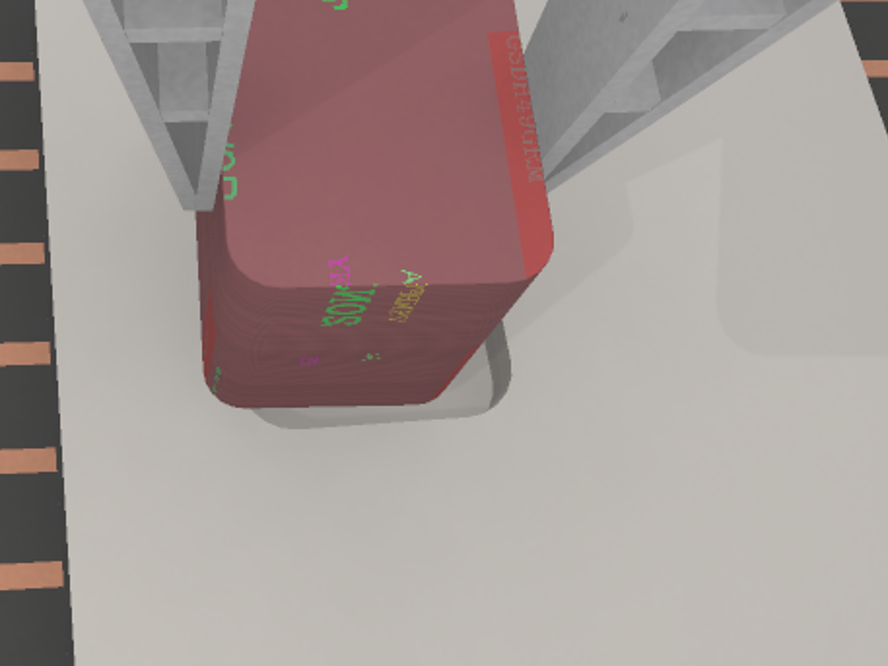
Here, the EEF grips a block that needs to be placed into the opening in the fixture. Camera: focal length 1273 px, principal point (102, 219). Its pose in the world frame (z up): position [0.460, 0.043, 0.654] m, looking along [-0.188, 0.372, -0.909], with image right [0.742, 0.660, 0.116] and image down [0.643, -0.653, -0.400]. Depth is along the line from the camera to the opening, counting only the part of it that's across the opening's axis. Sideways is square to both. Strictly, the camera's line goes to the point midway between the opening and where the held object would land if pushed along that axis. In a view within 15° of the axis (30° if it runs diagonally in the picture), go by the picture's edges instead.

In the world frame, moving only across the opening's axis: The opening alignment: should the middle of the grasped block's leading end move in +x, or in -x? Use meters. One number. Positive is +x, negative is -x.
0.003
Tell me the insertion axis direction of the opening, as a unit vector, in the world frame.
[0.08, 0.08, -0.99]
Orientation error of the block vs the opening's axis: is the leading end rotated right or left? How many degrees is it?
Right, 1 degree
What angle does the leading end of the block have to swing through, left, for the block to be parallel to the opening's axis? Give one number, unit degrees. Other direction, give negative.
1
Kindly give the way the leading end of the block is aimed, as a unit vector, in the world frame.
[0.10, 0.09, -0.99]
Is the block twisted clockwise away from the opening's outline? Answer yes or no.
Yes
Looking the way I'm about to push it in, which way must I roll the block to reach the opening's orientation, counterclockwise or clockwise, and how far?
Counterclockwise, 3°.
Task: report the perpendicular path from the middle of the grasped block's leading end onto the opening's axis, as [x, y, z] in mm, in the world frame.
[3.3, 3.3, 0.6]
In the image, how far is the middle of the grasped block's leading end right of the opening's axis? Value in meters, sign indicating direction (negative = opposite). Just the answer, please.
-0.004
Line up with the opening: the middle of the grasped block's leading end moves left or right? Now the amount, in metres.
Right, 0.004 m
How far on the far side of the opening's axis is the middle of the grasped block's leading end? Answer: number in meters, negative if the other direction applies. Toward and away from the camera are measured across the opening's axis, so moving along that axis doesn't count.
-0.002
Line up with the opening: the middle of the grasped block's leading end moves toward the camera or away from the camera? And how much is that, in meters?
Away, 0.002 m
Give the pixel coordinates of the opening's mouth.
(355, 252)
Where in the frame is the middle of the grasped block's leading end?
(316, 250)
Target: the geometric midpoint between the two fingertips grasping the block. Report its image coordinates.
(353, 167)
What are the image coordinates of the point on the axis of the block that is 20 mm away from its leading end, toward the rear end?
(342, 173)
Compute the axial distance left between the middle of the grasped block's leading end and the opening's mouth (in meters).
0.001 m
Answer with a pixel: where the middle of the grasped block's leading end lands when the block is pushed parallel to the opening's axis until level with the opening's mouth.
(314, 254)
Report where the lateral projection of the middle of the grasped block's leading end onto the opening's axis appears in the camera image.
(357, 247)
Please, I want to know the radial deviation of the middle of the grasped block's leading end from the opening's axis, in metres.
0.005 m
